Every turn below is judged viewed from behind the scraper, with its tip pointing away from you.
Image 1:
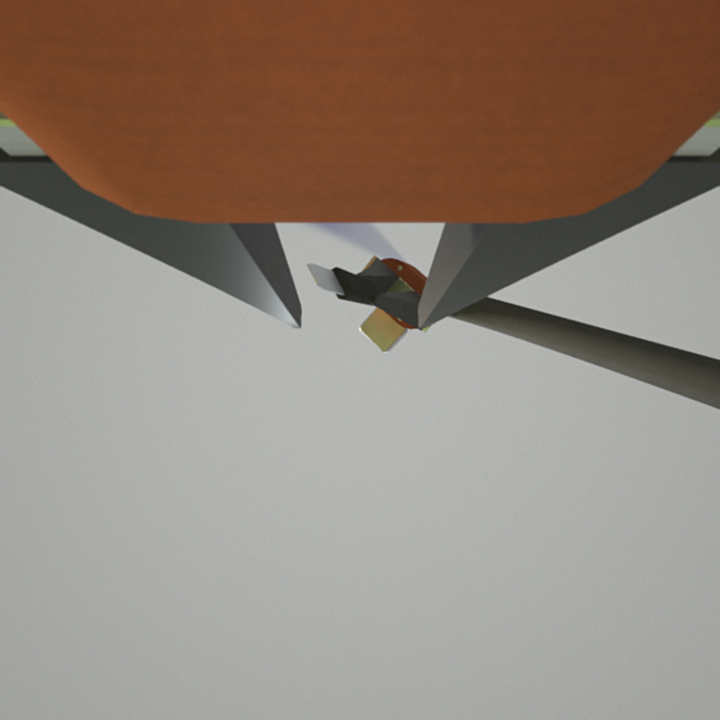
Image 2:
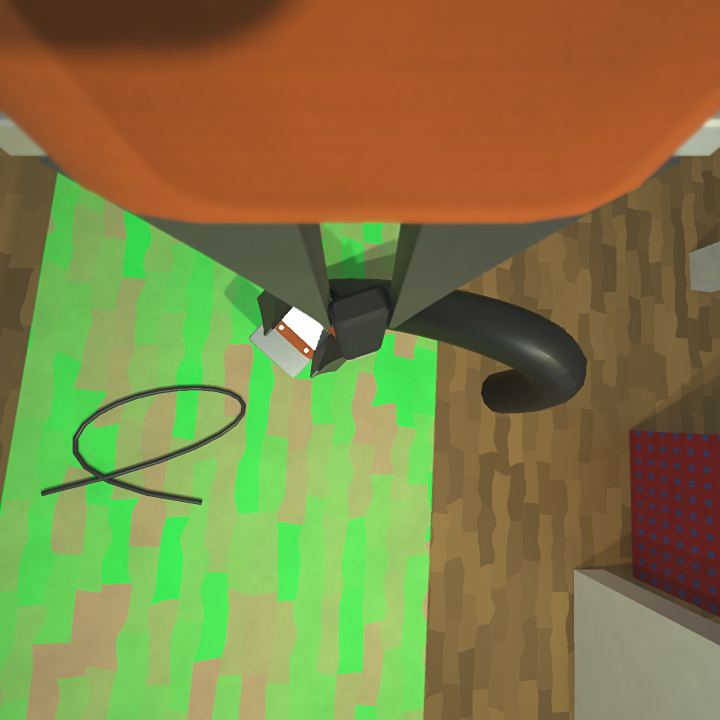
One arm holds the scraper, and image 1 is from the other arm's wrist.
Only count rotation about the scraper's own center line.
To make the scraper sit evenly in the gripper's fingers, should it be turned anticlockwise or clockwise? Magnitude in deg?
Clockwise, 19°
